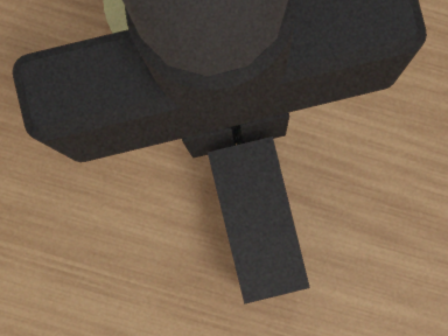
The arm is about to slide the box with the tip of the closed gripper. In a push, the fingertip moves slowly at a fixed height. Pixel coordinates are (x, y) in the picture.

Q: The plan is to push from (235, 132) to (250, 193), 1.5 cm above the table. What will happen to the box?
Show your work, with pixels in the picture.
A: In the picture, it goes mostly down.
The center of mass is at (258, 225).
The push's line passes through the center of mass.
Pushing down, through the center of mass, slides it with almost no turn.
Answer: It slides along with almost no turn.
